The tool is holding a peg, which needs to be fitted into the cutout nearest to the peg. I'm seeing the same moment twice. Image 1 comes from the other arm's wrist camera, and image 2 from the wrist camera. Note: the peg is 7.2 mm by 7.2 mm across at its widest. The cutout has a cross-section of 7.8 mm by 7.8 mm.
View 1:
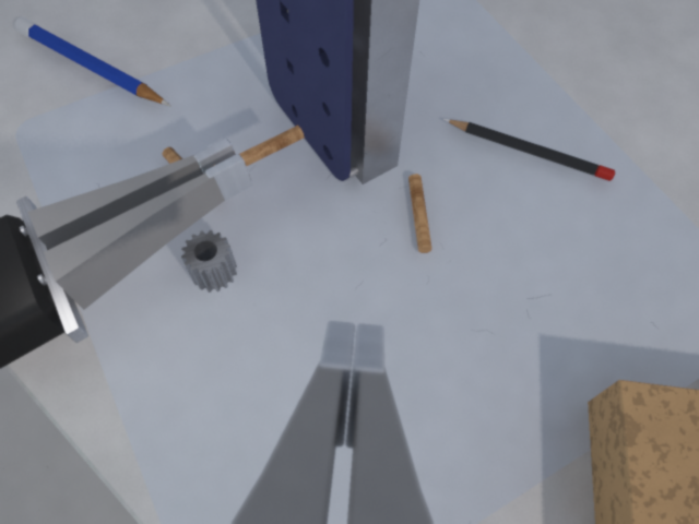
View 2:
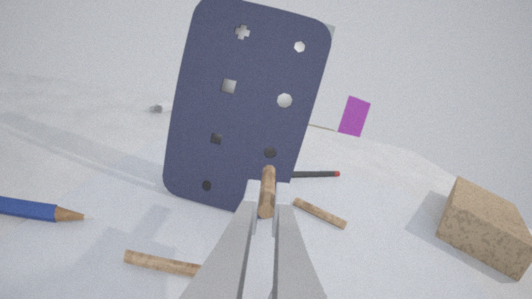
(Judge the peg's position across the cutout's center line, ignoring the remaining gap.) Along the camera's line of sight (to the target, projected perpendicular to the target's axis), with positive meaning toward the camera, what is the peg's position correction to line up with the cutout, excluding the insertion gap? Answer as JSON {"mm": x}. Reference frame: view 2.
{"mm": 5.7}
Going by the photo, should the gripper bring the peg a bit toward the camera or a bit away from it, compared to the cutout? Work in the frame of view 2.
A bit toward the camera, 5.7 mm.
